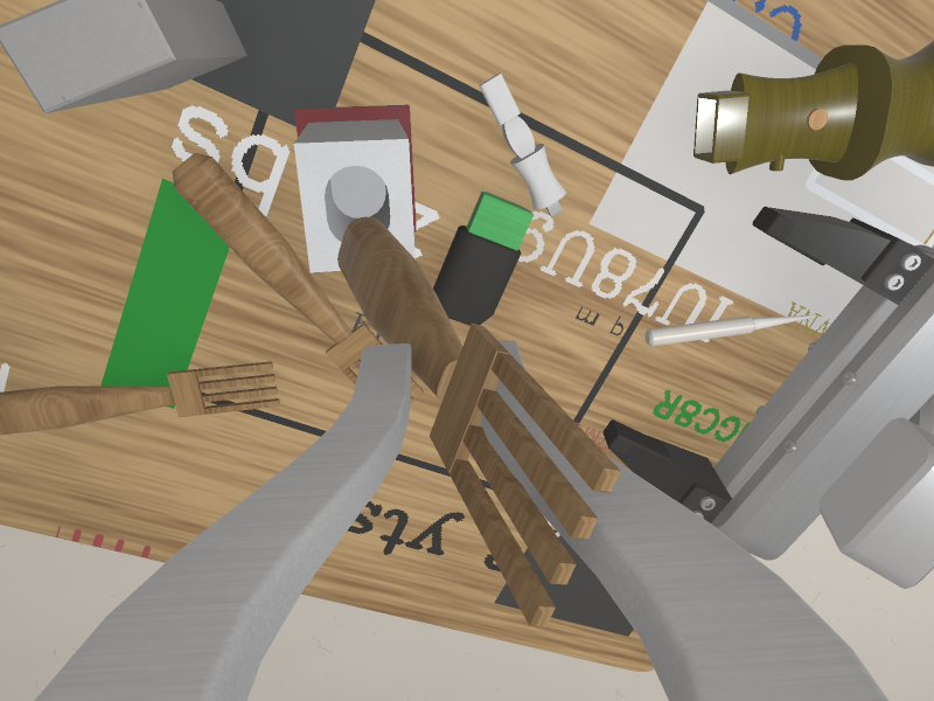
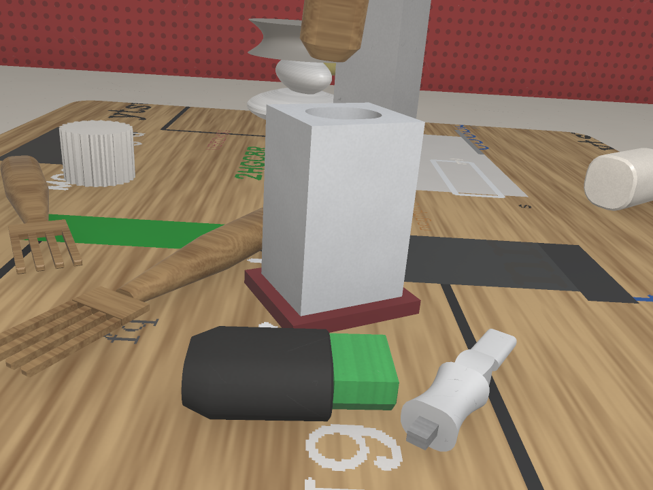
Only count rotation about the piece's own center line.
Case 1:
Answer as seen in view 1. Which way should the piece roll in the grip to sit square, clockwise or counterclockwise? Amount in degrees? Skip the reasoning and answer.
22° counterclockwise
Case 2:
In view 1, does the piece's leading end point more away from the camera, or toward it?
Away
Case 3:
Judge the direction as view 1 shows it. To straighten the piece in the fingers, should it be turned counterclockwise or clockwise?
Counterclockwise
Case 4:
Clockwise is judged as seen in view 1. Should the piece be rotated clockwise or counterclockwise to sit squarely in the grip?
Counterclockwise
